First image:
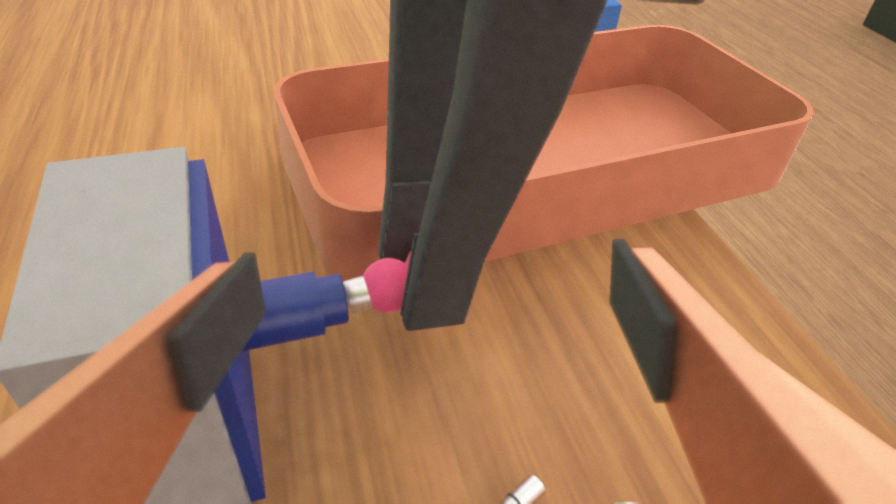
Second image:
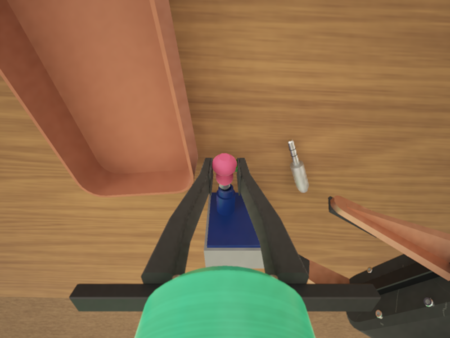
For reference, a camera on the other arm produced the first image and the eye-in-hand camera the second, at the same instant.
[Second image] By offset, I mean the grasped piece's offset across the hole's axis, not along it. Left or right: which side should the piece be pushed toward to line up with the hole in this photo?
right
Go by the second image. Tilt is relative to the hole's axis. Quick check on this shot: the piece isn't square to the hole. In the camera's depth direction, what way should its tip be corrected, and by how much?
Toward the camera, 9°
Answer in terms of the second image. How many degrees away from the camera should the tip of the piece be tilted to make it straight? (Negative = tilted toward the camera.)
-9°
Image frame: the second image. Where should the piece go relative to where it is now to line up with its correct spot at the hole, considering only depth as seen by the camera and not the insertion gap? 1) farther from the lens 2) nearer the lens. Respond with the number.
2
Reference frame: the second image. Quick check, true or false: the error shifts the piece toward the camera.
False
